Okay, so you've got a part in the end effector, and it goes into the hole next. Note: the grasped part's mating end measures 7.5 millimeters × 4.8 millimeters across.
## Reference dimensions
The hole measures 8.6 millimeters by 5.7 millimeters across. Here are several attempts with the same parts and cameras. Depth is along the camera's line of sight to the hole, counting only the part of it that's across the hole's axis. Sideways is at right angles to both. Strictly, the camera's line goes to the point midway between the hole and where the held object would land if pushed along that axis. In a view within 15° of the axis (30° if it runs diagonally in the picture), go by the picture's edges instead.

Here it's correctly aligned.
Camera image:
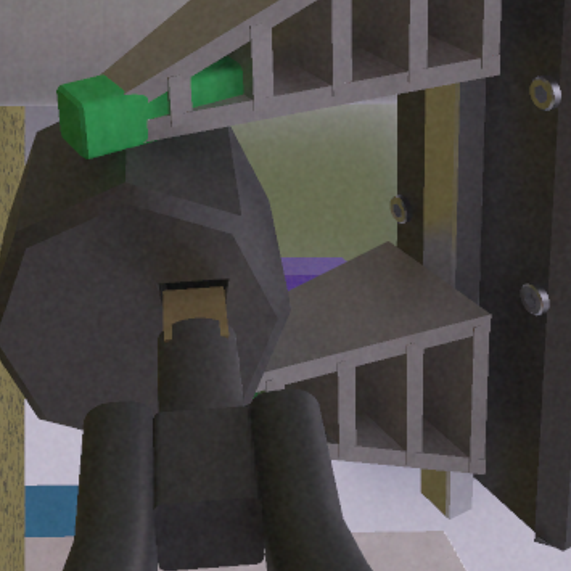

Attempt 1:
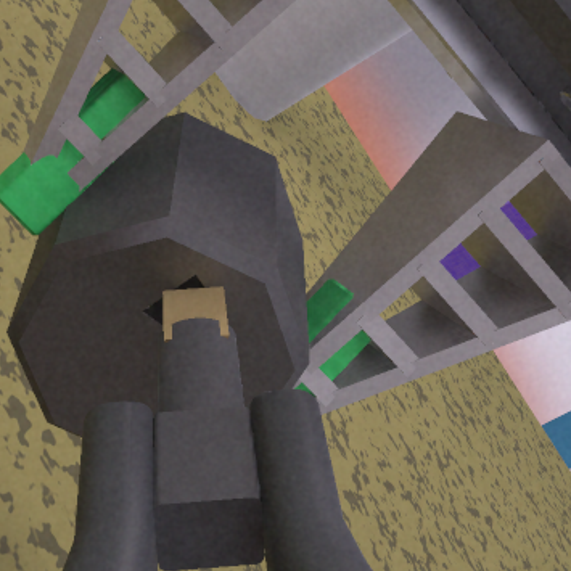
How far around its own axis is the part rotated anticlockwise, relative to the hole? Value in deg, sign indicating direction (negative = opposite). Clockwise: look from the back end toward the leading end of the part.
-37

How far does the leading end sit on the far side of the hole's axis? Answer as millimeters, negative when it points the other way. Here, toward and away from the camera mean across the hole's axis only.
-1

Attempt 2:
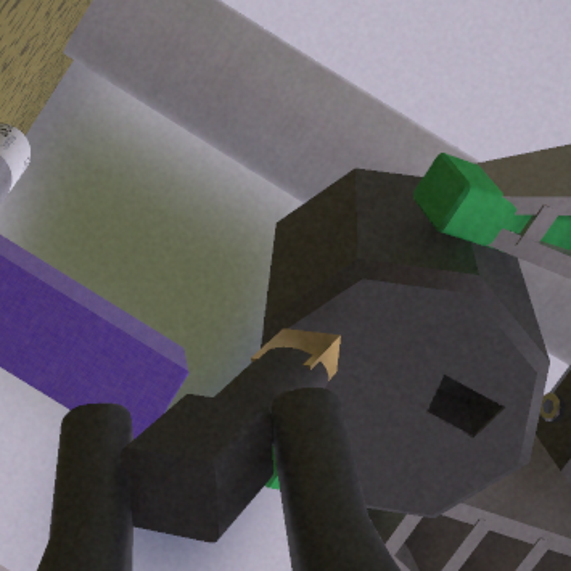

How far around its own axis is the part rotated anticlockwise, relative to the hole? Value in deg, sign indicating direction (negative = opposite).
34

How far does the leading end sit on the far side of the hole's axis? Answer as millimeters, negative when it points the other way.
-12

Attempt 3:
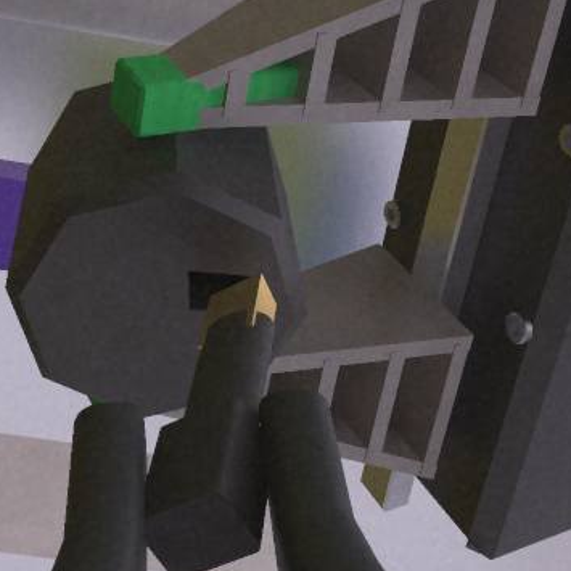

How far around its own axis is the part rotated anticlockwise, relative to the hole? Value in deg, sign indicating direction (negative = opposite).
41

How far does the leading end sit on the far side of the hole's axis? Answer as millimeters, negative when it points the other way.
-2

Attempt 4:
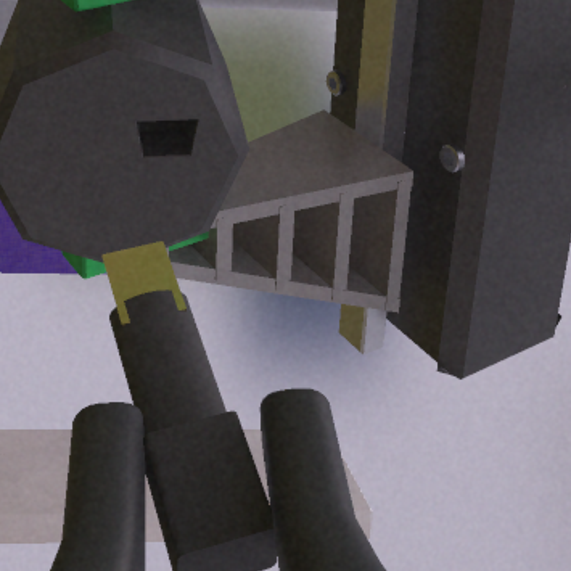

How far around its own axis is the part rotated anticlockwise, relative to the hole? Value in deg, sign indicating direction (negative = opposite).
4

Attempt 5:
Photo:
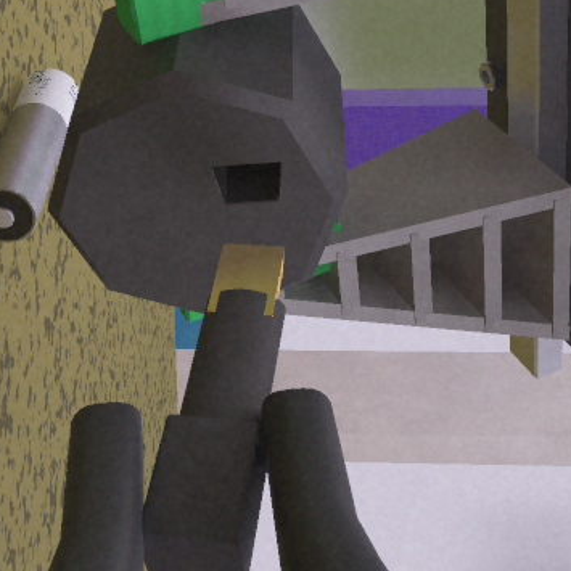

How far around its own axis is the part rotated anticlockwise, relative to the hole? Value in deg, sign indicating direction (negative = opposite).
0

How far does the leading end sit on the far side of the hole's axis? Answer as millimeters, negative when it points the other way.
5

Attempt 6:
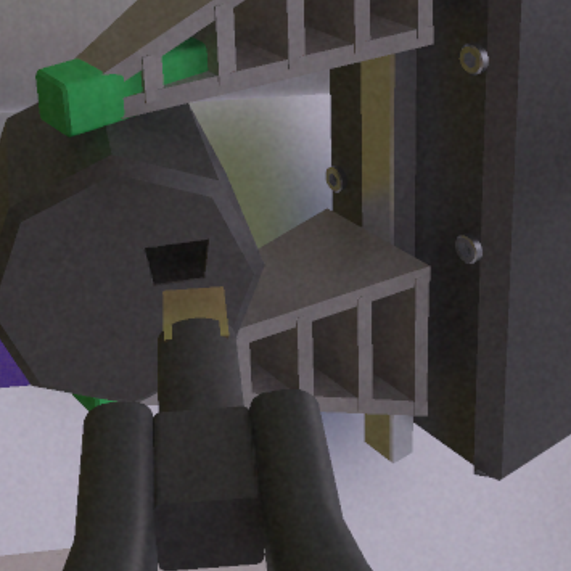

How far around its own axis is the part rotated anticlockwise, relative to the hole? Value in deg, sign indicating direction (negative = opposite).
0

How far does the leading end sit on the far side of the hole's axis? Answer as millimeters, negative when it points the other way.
-1

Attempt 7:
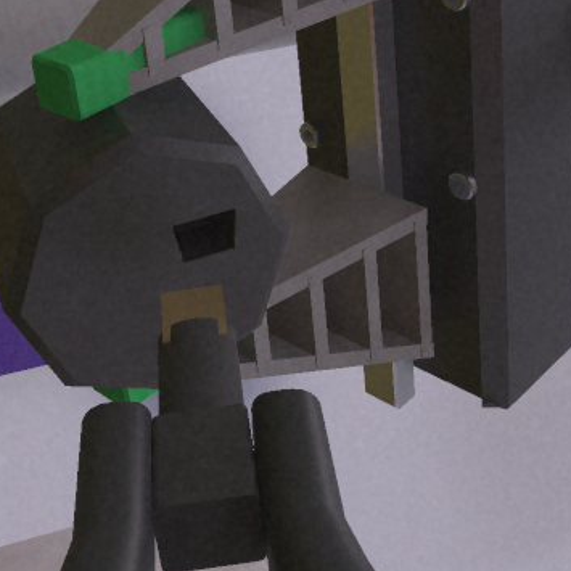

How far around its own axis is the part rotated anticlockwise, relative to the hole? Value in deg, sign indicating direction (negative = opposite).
1

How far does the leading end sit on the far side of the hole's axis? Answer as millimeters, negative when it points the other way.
2
